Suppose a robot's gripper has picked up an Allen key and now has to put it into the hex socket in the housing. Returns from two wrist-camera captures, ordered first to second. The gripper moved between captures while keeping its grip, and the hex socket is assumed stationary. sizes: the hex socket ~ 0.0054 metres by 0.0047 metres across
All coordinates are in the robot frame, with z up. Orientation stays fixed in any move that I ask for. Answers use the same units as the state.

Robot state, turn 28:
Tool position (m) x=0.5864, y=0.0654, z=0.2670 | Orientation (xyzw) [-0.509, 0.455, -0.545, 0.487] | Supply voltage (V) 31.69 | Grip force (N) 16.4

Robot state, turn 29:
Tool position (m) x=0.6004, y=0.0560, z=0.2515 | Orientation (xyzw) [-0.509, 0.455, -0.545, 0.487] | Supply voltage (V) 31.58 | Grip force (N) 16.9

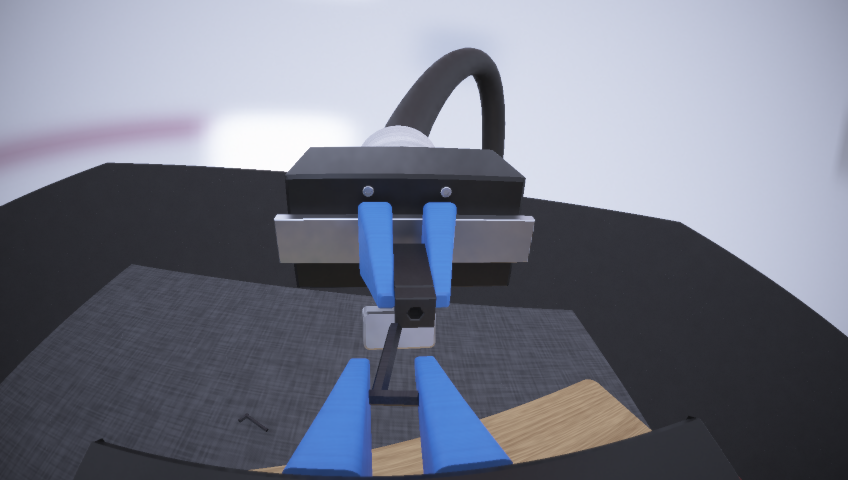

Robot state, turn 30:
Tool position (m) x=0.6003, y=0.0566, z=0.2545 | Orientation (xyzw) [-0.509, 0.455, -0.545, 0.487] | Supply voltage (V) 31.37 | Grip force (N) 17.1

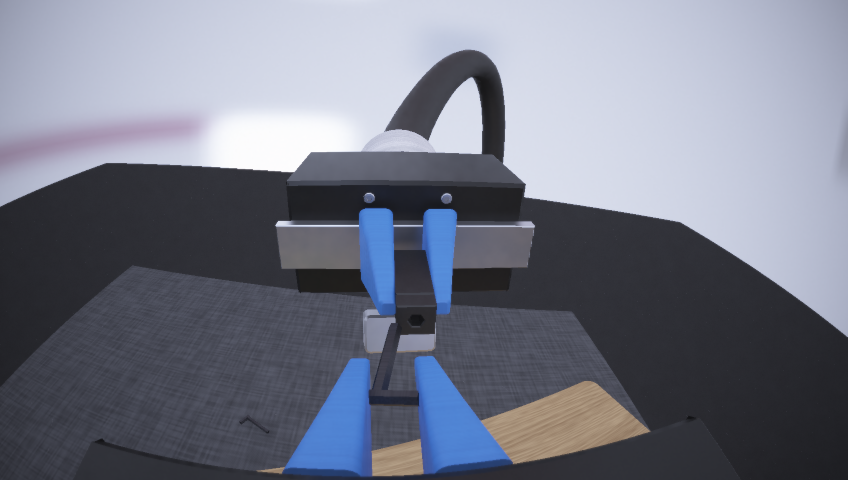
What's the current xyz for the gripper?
x=0.6003, y=0.0566, z=0.2545

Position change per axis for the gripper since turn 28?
x=0.0139, y=-0.0088, z=-0.0125
